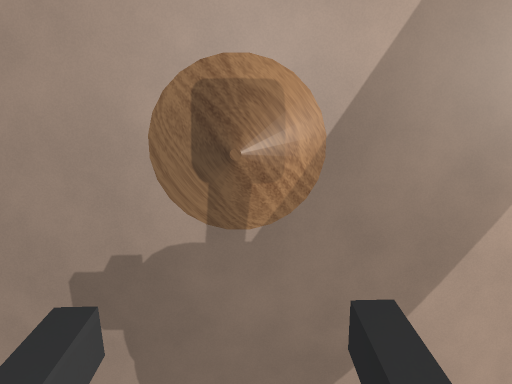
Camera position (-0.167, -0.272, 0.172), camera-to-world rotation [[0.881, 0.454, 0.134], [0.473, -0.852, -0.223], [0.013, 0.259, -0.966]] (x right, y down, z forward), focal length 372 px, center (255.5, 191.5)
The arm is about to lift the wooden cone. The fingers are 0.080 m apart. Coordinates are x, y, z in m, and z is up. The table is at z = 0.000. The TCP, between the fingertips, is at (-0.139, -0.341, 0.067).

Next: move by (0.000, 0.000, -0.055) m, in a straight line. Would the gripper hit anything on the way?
No

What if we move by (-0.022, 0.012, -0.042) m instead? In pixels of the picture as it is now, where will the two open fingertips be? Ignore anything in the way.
(102, 225) and (294, 221)

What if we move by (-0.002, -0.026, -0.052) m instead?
(119, 303) and (289, 299)

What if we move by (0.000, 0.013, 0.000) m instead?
(116, 298) and (369, 292)

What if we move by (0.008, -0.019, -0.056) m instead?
(146, 296) and (312, 292)

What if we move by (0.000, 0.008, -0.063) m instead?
(158, 236) and (324, 233)
